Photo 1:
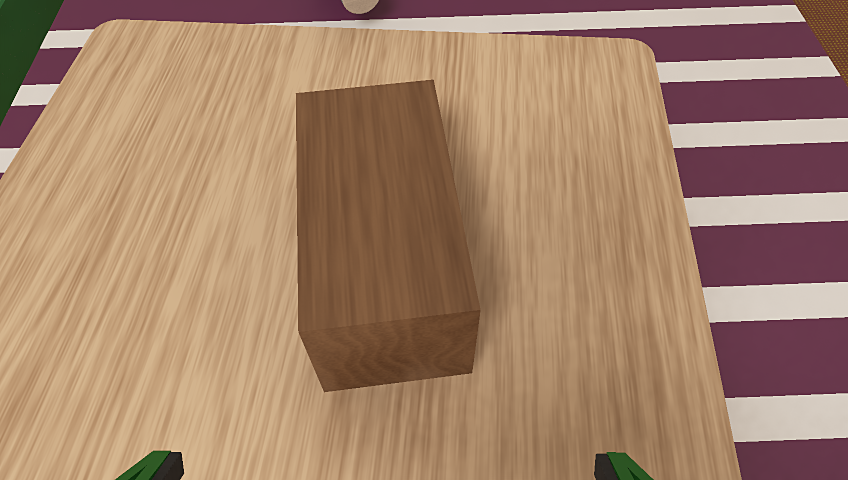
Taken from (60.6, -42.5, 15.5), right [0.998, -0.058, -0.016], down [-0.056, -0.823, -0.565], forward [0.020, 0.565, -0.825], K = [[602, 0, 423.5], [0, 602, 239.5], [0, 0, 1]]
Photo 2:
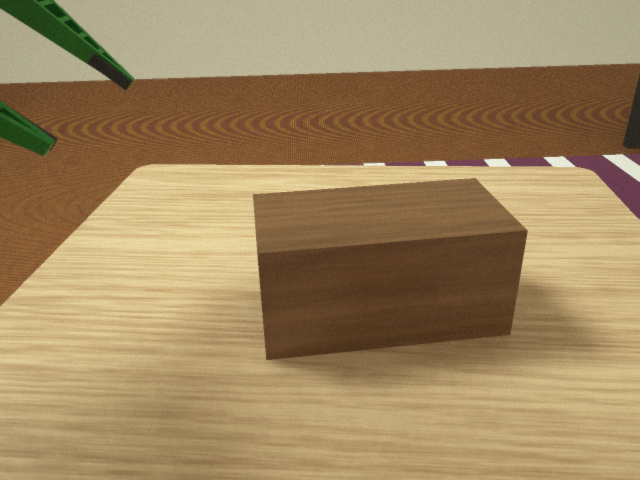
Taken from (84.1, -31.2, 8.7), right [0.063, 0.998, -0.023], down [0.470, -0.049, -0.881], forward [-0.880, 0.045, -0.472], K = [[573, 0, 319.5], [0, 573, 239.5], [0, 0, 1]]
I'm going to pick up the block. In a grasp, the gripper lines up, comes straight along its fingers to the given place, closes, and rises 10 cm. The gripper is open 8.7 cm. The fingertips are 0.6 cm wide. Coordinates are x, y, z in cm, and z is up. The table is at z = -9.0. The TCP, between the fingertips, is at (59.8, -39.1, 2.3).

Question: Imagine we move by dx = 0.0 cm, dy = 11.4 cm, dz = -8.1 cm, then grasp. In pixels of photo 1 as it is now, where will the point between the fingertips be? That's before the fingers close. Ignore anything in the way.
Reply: (394, 238)

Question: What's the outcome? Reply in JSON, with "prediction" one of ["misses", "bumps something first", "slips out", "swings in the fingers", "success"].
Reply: {"prediction": "success"}
